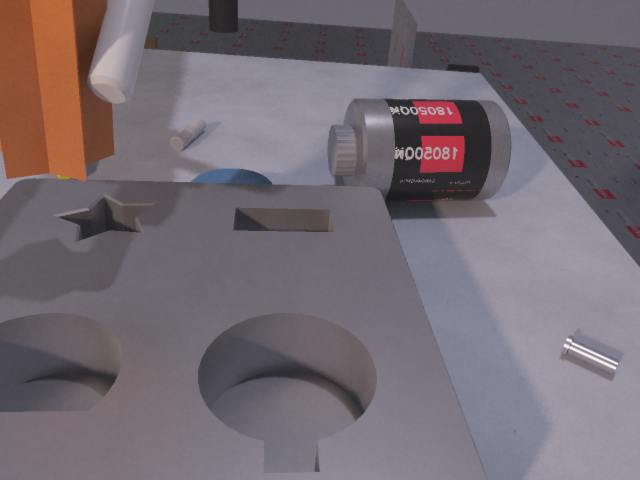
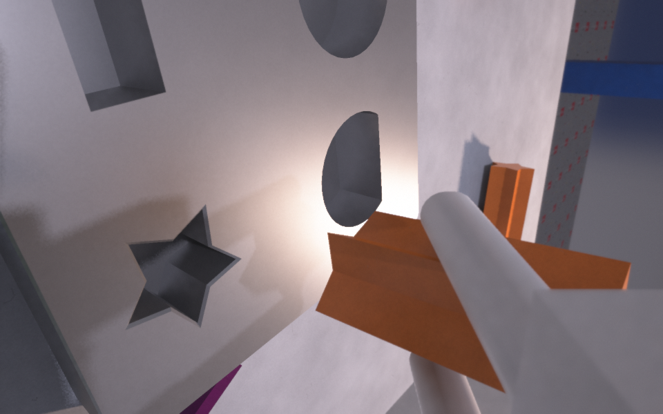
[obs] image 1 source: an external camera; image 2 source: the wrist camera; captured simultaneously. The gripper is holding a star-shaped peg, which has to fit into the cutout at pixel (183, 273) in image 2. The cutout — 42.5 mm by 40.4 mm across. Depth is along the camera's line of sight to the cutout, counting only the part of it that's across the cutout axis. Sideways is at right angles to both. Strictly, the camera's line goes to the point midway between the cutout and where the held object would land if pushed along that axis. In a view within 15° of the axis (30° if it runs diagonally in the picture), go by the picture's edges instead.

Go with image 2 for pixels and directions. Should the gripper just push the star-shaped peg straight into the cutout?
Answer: No. Tilt the star-shaped peg's back end 3 degrees down in the image and 3 degrees away from the camera, pivoting on its tip. Turn it 9 degrees counterclockwise, as seen from its back end. Shift the star-shaped peg 25.8 mm down in the image and 26.6 mm toward the camera. Then guide it straight in.
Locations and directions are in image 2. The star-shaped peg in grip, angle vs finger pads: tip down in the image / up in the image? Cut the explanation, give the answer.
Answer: Down
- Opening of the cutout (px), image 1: [107, 216]
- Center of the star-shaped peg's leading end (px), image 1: [55, 159]
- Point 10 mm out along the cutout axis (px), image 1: [104, 196]
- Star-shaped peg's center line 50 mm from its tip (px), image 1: [39, 13]
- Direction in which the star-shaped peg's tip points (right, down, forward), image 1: [-0.14, 0.85, 0.51]
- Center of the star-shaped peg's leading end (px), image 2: [354, 268]
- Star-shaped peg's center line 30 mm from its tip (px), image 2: [436, 294]
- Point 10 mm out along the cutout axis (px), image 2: [200, 283]
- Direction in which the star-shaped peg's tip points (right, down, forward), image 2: [-0.74, -0.16, 0.65]
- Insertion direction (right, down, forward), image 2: [-0.75, -0.23, 0.61]
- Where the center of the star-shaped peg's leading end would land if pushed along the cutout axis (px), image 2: [267, 232]
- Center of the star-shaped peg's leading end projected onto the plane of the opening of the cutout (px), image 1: [75, 260]
